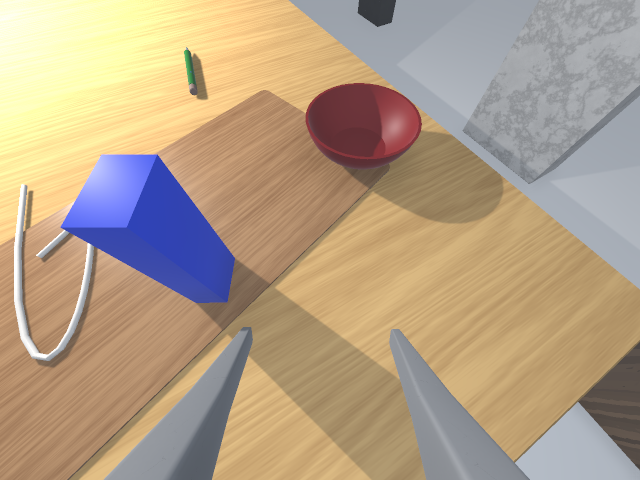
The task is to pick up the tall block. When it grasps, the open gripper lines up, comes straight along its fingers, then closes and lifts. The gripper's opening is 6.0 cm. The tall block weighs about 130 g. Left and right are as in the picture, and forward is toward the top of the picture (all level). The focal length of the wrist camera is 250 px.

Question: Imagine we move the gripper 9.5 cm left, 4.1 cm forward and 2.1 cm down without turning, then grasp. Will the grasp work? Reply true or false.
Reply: true

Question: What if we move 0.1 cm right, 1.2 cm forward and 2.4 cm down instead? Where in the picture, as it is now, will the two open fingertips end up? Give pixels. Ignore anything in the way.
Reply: (267, 316) and (377, 317)

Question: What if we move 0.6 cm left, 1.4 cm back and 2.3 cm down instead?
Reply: (247, 371) and (369, 373)
